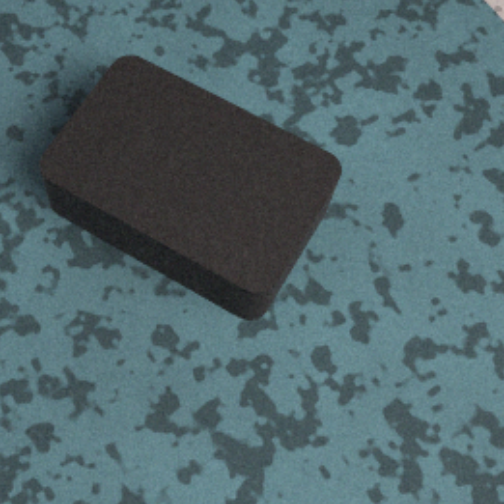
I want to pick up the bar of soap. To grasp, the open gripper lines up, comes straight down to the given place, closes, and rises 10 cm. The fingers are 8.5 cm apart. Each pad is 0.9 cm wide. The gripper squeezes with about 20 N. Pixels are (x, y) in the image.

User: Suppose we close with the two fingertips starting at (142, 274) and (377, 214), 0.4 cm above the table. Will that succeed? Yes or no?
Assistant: No
